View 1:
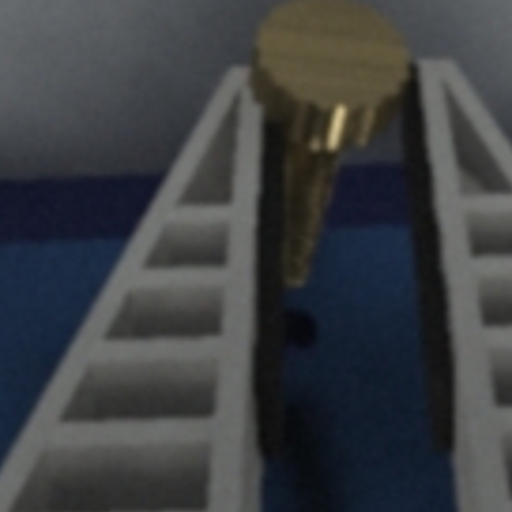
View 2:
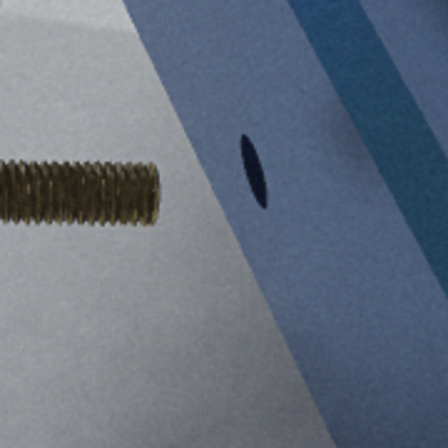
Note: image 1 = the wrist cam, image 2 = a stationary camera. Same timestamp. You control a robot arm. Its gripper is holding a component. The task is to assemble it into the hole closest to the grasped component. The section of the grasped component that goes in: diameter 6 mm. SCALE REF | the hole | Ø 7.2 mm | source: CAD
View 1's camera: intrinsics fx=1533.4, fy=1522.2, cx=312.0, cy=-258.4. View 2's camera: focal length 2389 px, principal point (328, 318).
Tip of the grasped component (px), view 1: (281, 265)
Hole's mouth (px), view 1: (285, 332)
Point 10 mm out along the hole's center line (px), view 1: (280, 258)
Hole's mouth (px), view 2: (254, 171)
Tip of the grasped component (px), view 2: (153, 194)
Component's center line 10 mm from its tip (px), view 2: (43, 192)
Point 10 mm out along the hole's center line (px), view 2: (150, 201)
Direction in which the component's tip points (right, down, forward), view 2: [0.96, 0.00, 0.29]
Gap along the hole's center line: 9.6 mm
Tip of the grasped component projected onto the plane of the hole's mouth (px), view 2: (253, 165)
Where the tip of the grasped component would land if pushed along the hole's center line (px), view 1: (286, 337)

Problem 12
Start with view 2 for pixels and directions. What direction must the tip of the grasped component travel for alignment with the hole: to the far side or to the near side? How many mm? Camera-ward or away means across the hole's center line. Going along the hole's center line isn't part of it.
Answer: Far side, 0.5 mm

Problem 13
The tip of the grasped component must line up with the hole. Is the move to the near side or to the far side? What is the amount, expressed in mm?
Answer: Far side, 0.5 mm

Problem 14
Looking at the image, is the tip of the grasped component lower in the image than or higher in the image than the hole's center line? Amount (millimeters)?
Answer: Higher, 0.5 mm

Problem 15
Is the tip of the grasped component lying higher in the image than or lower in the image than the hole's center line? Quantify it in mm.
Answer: Higher, 0.5 mm

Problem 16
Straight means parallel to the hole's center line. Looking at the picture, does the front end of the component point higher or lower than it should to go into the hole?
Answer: lower

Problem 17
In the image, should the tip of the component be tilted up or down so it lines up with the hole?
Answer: up
